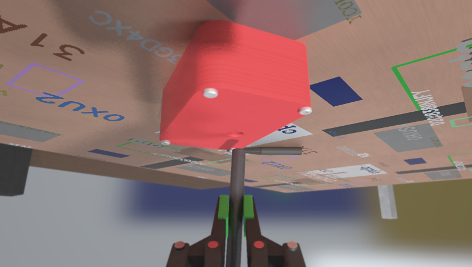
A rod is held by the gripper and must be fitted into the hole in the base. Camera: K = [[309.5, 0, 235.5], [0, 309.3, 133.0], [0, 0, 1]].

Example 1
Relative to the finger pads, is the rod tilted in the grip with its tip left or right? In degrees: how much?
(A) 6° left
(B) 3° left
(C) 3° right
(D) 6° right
C

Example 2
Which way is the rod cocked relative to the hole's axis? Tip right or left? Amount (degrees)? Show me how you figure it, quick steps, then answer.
Tip at [238, 149]
50 mm back along its center line: [234, 235]
If it were straight, that would be at [239, 235]
The difference has a component of 4.6 px left
At about 1.76 px/mm, that's 4.6 / 1.76 = 2.6 mm
Its rear end leans asin(2.6 / 50) = 3° that way, so its tip points right
=> Right, 3°
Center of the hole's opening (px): [235, 134]
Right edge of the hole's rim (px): [242, 134]
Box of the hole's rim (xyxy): [228, 132, 242, 136]
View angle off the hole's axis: 73°
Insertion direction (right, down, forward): [0.00, -0.96, 0.29]
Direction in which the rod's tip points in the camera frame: [0.05, -0.95, 0.29]
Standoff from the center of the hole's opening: 10.0 mm
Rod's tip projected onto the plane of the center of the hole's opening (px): [238, 134]
